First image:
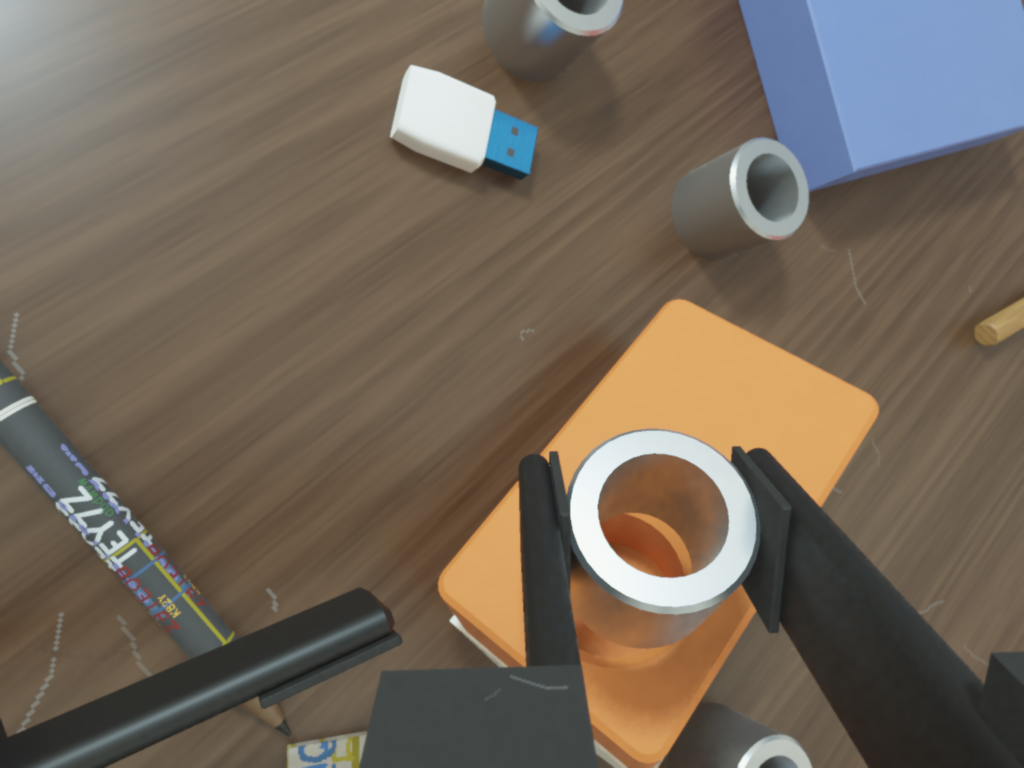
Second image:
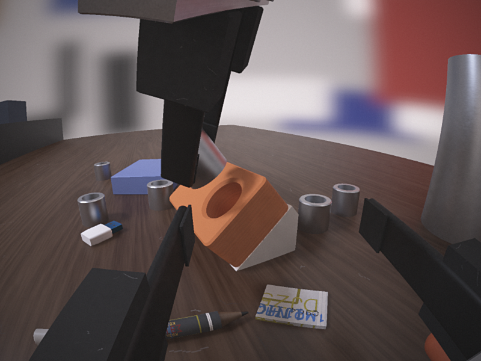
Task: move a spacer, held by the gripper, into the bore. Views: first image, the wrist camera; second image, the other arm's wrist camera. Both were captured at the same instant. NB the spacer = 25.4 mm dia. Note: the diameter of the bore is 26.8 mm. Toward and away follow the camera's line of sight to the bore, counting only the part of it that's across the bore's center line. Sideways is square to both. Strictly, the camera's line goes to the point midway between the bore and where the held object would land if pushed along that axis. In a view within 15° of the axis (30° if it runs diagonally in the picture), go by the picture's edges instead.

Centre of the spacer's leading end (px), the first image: (637, 564)
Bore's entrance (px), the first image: (610, 577)
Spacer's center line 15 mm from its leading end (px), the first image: (652, 533)
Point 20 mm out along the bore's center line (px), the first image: (612, 541)
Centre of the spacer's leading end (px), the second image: (207, 172)
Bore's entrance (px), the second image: (221, 197)
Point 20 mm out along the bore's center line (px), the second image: (199, 175)
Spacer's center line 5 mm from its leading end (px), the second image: (202, 166)
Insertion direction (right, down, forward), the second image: [0.58, 0.64, 0.50]
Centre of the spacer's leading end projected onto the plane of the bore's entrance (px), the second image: (226, 191)
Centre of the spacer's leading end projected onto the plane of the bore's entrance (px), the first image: (632, 593)
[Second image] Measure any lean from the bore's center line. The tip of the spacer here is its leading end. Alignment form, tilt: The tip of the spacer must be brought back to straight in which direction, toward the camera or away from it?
The tip must be brought back 3° away from the camera.
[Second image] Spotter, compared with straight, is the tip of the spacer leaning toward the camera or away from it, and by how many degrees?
Toward the camera, 3°
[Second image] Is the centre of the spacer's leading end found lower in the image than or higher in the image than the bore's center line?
Higher
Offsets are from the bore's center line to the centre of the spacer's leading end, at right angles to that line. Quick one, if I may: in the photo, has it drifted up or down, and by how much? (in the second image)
Up, 4.7 mm
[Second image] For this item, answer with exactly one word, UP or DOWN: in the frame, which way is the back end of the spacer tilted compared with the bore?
UP
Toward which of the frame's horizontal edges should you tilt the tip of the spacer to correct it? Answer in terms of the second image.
Toward the top edge
